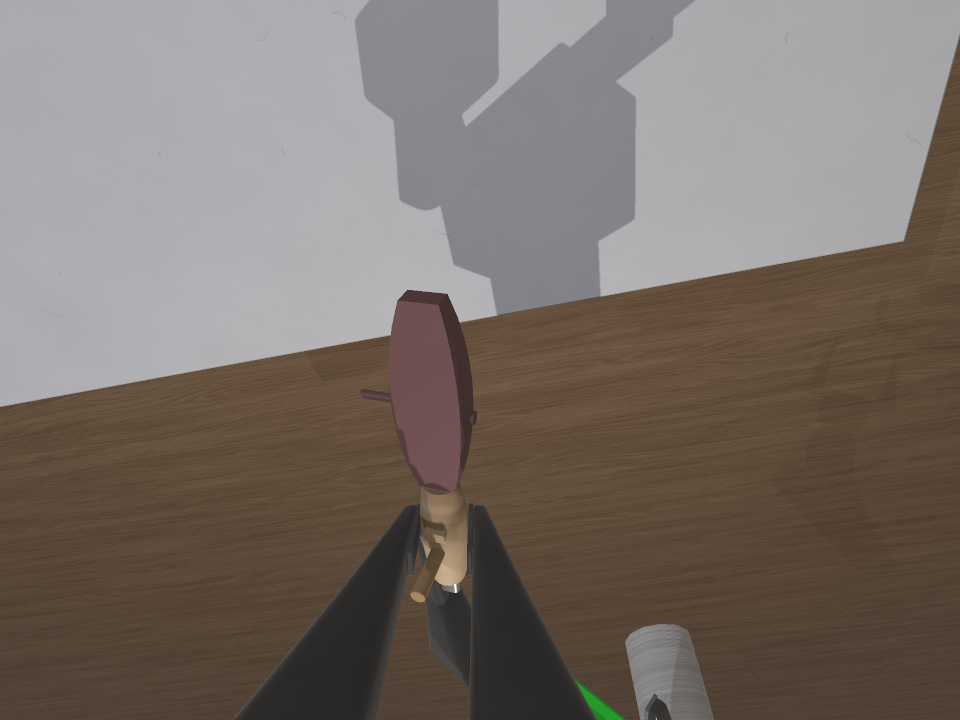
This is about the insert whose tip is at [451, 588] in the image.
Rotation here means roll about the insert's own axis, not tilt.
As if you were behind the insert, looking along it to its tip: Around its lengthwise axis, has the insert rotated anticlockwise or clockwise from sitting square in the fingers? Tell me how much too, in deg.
clockwise, 17 degrees
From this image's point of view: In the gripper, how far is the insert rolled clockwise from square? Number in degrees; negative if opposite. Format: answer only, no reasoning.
17
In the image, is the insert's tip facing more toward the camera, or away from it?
away
